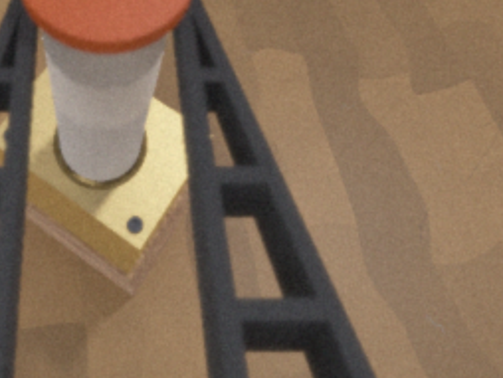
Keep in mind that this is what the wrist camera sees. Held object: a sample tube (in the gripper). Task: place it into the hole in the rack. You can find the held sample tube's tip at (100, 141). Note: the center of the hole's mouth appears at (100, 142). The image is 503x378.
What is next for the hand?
It's lined up and straight, so push it straight in.
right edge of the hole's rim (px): (142, 143)
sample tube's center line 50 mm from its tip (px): (102, 90)
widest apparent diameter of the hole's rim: 83 px
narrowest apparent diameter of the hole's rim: 81 px
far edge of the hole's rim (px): (101, 102)
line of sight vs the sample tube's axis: 16°
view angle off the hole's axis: 16°
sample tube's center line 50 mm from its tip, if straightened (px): (102, 89)
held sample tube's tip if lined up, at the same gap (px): (100, 141)
